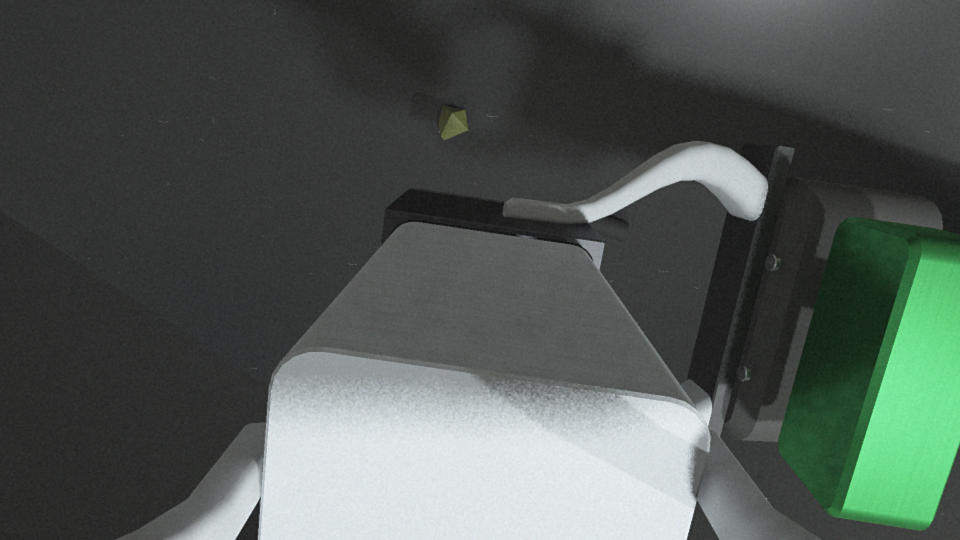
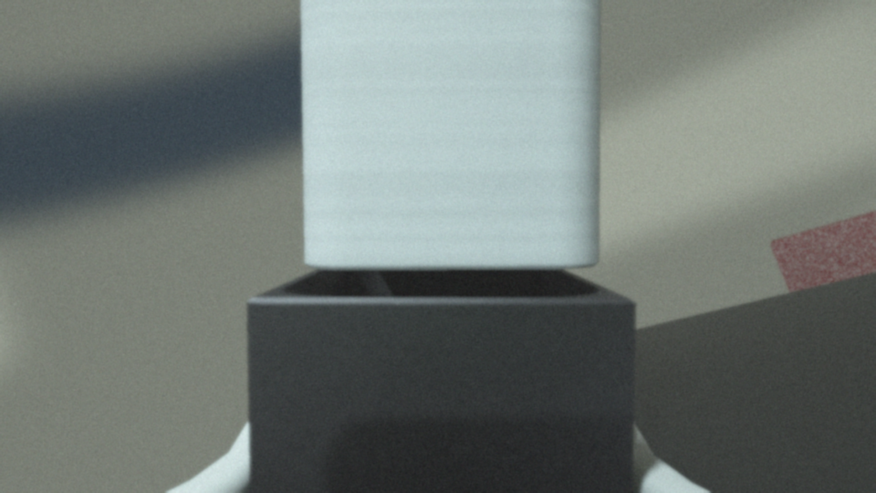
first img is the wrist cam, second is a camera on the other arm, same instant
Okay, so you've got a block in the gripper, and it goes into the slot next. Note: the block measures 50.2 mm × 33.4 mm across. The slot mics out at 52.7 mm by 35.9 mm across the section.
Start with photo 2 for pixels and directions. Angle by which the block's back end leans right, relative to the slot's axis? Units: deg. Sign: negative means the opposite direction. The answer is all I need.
0

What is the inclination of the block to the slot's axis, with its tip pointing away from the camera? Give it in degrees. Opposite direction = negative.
0

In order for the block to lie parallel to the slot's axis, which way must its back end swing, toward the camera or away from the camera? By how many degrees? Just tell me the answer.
0°

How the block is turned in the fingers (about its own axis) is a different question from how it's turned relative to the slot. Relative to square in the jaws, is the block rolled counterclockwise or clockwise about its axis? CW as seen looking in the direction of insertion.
clockwise
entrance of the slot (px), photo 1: (484, 299)
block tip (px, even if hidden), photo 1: (484, 298)
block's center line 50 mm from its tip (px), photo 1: (481, 380)
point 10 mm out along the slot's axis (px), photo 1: (484, 311)
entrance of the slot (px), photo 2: (441, 271)
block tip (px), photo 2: (449, 254)
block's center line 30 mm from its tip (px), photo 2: (448, 50)
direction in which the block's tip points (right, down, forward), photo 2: [0.00, 1.00, 0.04]
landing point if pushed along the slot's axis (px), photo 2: (449, 271)
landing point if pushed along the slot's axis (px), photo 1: (484, 295)
